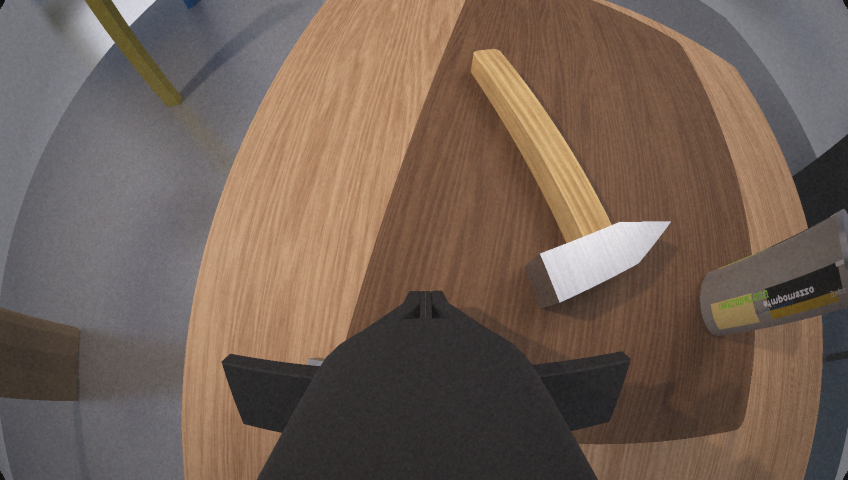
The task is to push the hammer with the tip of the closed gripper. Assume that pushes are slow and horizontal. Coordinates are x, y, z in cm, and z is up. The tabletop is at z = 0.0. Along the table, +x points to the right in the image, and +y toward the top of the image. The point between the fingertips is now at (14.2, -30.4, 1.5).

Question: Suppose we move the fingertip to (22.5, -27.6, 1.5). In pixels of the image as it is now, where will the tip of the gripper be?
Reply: (570, 250)

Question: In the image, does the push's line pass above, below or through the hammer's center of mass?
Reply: Through it

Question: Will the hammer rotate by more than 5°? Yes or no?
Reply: No

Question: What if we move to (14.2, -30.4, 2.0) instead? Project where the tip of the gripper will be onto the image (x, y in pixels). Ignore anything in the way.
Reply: (425, 301)

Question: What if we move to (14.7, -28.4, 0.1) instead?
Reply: (434, 273)

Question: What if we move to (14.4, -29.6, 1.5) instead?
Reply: (429, 288)
